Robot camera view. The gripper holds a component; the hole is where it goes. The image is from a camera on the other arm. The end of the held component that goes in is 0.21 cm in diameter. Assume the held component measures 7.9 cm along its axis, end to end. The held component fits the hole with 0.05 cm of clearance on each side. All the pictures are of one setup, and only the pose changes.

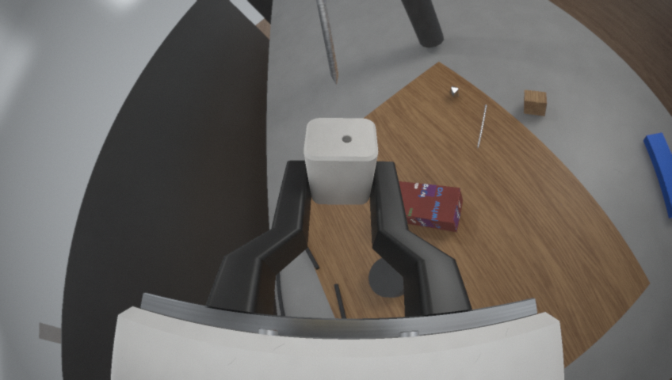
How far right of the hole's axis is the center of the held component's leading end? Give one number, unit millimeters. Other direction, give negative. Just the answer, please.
-3.3
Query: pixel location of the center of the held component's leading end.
[336, 84]
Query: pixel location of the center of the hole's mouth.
[347, 138]
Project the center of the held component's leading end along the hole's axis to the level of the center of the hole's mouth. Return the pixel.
[336, 139]
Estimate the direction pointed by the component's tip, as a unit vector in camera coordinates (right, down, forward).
[0.14, 0.51, 0.85]

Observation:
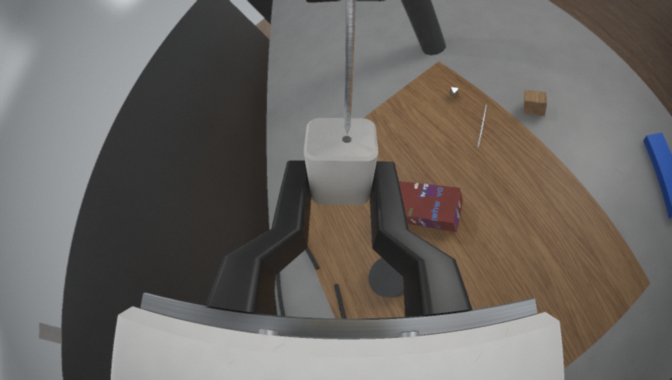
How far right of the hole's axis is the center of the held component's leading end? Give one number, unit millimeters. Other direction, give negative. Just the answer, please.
0.0
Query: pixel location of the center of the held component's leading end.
[347, 133]
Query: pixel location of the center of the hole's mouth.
[347, 138]
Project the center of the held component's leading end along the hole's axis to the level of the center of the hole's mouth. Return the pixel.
[347, 138]
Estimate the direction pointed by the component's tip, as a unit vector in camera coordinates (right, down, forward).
[0.01, 0.52, 0.85]

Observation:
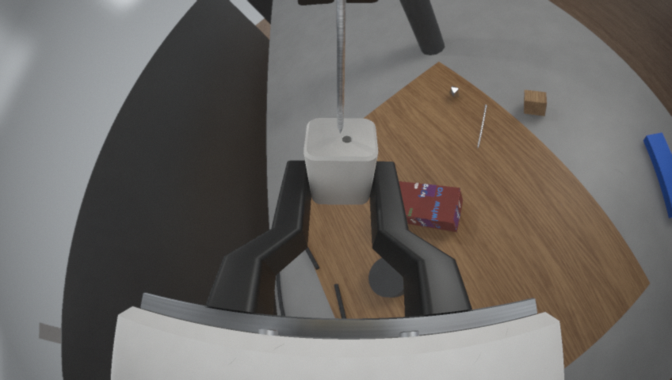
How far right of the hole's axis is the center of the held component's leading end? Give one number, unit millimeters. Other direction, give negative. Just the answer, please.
-2.2
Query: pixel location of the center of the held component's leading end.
[340, 132]
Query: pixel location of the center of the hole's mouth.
[347, 138]
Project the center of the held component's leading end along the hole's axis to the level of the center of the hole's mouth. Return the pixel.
[340, 136]
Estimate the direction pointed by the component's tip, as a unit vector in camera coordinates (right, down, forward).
[0.01, 0.52, 0.86]

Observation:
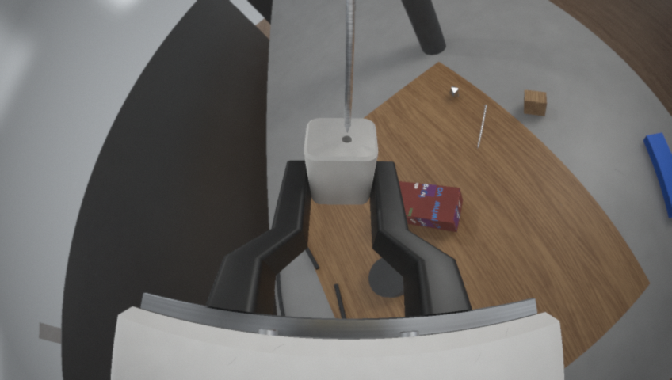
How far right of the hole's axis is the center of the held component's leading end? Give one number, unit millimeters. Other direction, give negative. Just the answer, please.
0.0
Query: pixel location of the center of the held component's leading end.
[347, 132]
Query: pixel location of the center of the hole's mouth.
[347, 138]
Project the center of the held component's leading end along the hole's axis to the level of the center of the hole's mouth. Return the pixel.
[347, 138]
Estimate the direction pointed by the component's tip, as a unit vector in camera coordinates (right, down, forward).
[0.01, 0.52, 0.85]

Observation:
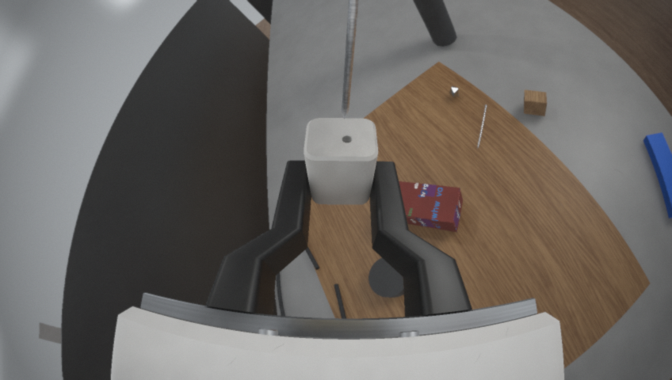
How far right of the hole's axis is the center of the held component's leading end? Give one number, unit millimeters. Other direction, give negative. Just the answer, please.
-1.0
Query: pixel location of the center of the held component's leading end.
[344, 118]
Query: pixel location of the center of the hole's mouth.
[347, 138]
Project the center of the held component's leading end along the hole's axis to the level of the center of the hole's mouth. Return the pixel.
[343, 141]
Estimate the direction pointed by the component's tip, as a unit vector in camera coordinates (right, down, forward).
[-0.03, 0.51, 0.86]

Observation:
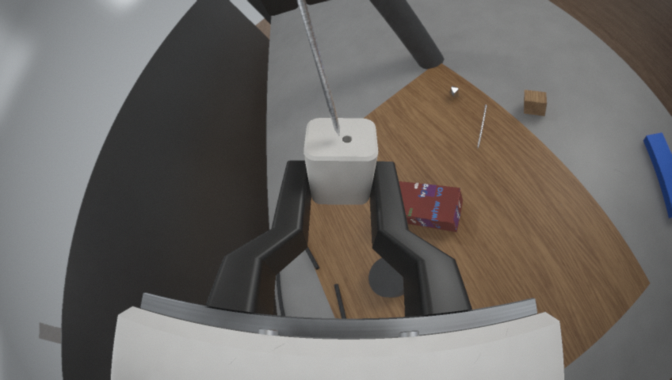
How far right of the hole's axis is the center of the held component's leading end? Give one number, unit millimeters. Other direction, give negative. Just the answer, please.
-2.6
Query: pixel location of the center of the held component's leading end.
[339, 135]
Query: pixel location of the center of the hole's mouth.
[347, 138]
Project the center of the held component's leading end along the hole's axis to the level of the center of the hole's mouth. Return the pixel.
[339, 139]
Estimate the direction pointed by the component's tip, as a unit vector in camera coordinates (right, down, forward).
[0.22, 0.69, 0.69]

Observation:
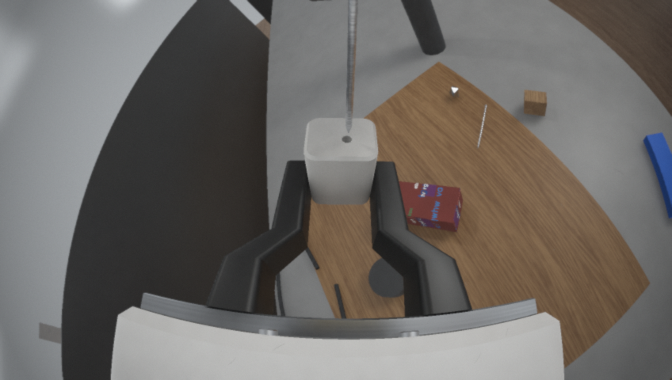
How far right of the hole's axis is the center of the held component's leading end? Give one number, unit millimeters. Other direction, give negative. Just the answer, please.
0.4
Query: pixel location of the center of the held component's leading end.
[348, 132]
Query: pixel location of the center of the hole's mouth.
[347, 138]
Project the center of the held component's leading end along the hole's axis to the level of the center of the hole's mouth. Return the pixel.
[348, 138]
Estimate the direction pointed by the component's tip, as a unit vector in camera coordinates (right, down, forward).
[0.01, 0.52, 0.85]

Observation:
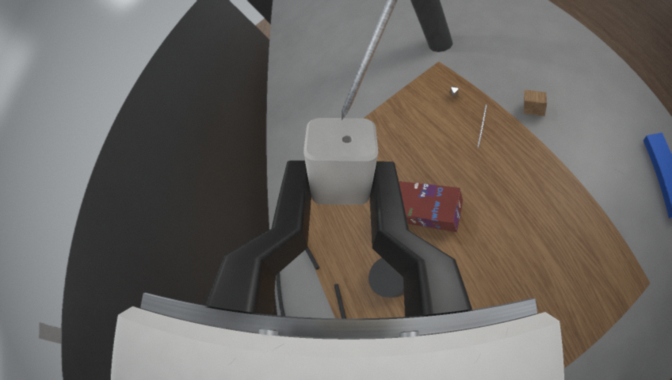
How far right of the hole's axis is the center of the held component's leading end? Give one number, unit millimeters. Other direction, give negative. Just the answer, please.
-1.7
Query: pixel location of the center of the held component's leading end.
[341, 119]
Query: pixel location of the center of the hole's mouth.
[347, 138]
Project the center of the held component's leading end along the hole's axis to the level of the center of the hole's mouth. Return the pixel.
[341, 145]
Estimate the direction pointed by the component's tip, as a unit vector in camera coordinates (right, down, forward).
[-0.29, 0.58, 0.76]
